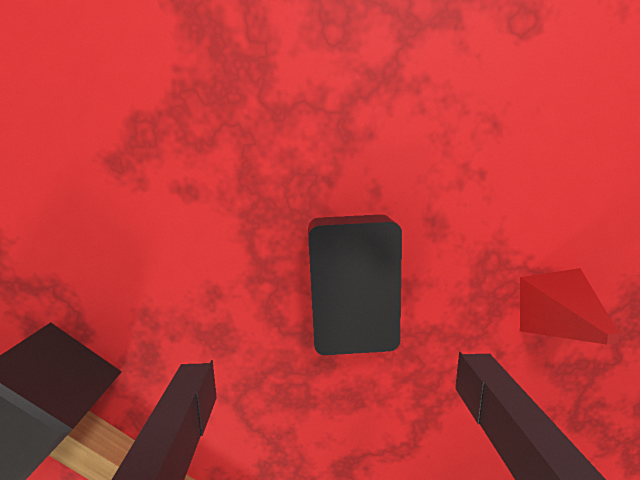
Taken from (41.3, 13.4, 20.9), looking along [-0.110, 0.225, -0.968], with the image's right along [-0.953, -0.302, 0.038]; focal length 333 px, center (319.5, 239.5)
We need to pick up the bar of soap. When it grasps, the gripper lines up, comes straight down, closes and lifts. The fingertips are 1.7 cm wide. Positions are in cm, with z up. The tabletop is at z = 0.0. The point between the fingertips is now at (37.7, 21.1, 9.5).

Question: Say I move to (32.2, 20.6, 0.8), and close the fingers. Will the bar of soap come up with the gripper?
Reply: No.

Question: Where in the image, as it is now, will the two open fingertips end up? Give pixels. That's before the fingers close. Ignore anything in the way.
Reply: (334, 305) and (477, 301)

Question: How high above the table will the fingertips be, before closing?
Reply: 0.8 cm

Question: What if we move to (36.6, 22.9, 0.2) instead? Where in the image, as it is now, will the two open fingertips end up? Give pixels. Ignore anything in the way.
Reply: (262, 315) and (402, 310)

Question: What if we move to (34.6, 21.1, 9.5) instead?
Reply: (290, 397) and (525, 388)

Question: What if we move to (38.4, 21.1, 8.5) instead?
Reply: (204, 359) and (432, 351)

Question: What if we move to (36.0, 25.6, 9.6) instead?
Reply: (229, 478) and (452, 468)
